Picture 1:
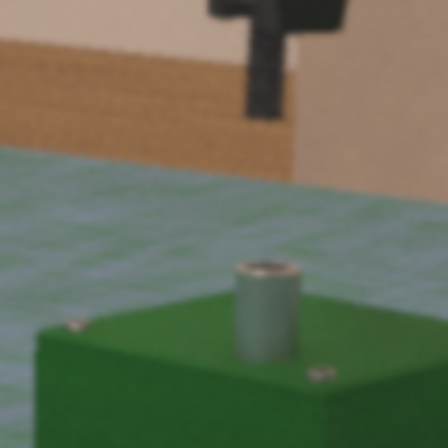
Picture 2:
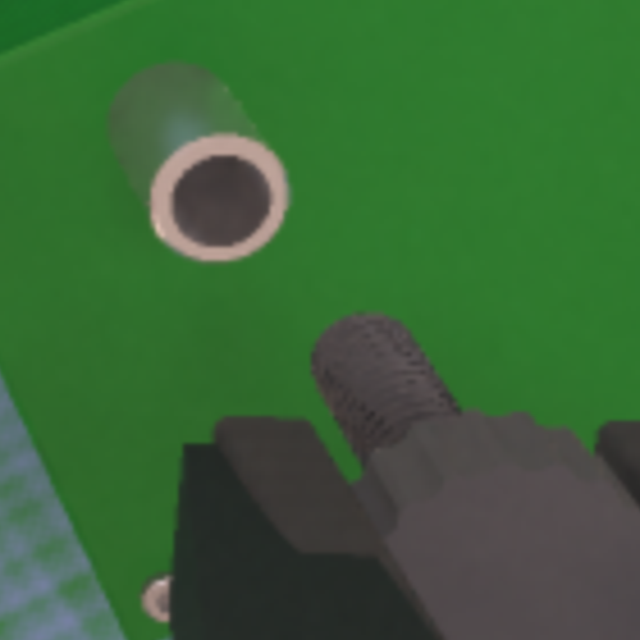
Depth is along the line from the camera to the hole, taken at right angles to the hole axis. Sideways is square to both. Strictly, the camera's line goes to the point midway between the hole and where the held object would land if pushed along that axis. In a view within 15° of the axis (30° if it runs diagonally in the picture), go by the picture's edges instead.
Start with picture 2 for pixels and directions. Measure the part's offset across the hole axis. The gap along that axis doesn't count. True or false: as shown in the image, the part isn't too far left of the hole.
True

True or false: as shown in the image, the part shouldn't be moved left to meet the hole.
False

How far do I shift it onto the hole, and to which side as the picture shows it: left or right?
2.6 mm to the left
